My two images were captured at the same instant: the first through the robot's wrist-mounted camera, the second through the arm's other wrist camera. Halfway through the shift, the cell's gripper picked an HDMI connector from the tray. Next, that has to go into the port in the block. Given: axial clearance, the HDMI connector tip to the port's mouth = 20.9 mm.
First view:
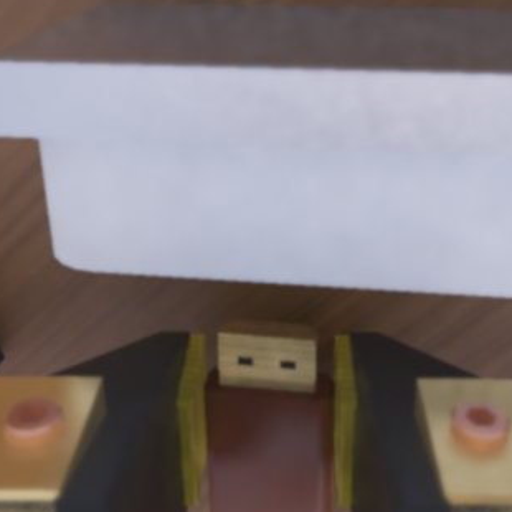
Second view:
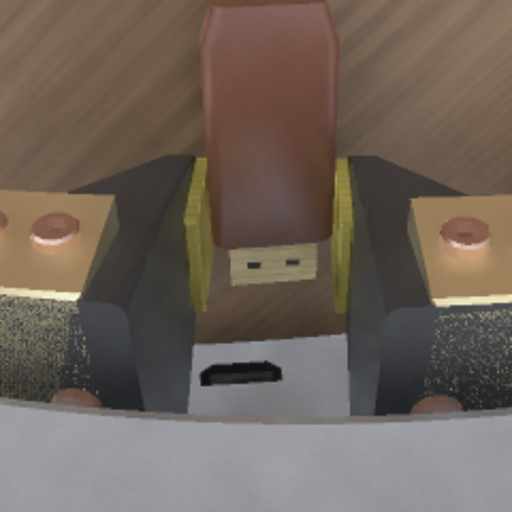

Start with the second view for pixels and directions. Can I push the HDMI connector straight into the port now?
No. Shift the HDMI connector 6.1 mm to the left and 3.7 mm nearer to the camera. Then slide it straight in.
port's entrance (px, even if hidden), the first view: (311, 207)
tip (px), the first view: (268, 329)
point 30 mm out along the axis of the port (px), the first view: (309, 399)
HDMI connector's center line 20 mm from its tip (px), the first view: (270, 440)
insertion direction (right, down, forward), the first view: [-0.01, -0.92, -0.40]
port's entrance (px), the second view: (240, 373)
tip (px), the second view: (272, 274)
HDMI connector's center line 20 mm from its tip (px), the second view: (271, 176)
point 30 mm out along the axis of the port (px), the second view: (233, 248)
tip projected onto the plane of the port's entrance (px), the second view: (273, 357)
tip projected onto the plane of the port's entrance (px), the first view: (267, 194)
